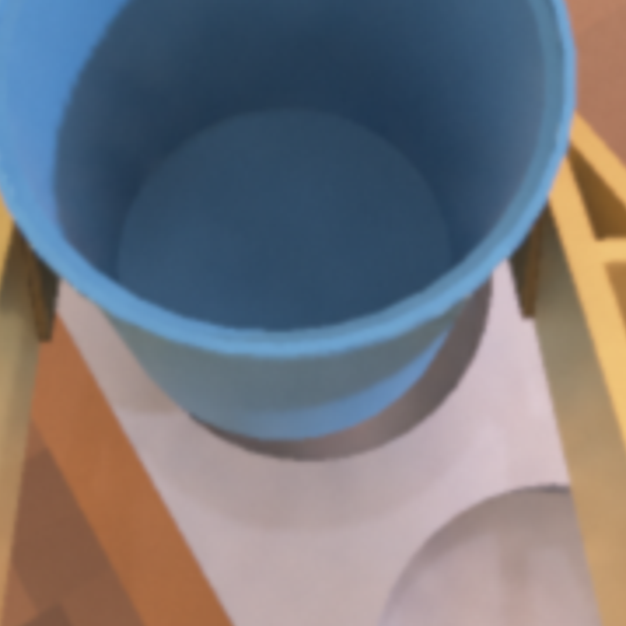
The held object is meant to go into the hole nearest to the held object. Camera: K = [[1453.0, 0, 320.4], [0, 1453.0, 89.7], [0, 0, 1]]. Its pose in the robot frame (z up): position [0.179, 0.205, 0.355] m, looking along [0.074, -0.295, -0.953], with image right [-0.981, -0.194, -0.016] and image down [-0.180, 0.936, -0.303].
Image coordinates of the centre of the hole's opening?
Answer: (309, 273)
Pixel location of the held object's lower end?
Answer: (284, 263)
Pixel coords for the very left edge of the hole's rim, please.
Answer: (127, 273)
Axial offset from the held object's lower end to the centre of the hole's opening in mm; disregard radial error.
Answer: Hard to tell from nearly end-on: about 0 to 11 mm. A side view would help.
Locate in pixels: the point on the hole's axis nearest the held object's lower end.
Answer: (308, 264)
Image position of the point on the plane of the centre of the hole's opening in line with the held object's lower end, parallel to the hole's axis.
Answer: (286, 272)
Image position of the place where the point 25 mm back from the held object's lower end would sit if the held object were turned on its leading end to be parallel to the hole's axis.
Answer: (276, 223)
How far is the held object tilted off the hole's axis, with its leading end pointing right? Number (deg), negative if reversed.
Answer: -2
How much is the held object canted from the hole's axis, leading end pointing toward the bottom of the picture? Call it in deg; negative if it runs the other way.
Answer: +6
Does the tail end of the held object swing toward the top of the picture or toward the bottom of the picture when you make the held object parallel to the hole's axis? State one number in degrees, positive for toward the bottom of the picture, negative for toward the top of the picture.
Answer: +6
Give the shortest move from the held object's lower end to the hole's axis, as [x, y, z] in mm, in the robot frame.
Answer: [-3.1, -0.5, 0.0]
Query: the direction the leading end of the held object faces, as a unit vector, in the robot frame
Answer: [0.01, 0.11, -0.99]
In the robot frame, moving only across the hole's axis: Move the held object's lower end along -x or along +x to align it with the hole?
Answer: -x
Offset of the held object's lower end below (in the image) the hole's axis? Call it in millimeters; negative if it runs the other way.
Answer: 0
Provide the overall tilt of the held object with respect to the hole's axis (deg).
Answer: 6
